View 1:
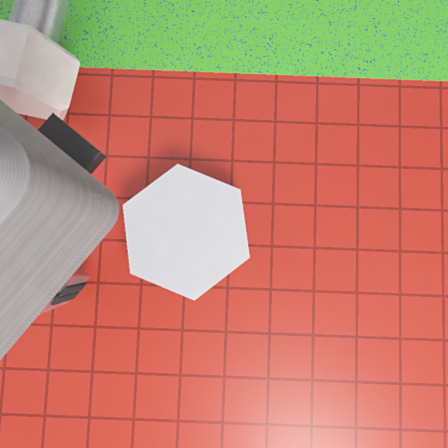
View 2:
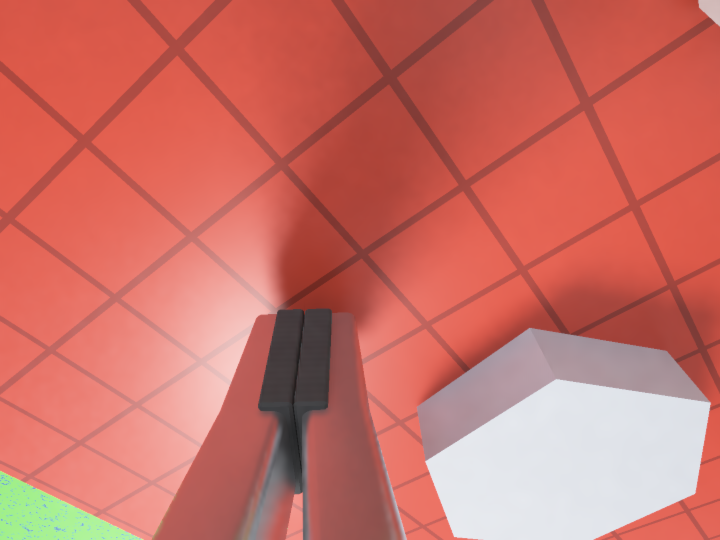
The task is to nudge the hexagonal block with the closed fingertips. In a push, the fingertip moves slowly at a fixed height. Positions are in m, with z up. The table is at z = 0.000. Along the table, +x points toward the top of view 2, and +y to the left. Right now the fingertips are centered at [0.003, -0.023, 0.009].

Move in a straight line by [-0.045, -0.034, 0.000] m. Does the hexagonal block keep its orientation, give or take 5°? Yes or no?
No
